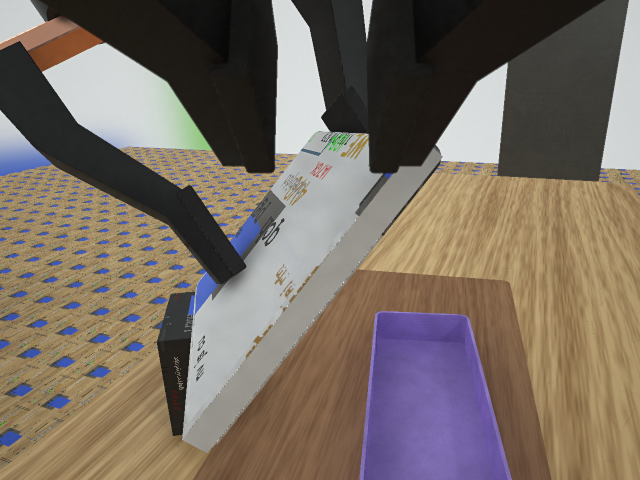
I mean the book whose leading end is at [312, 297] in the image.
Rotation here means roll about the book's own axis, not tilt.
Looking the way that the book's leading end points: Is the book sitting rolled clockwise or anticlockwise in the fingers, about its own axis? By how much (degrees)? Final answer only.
21 degrees clockwise
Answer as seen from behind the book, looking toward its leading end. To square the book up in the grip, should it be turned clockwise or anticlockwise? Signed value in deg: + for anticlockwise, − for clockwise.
21
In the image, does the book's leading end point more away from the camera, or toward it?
Toward
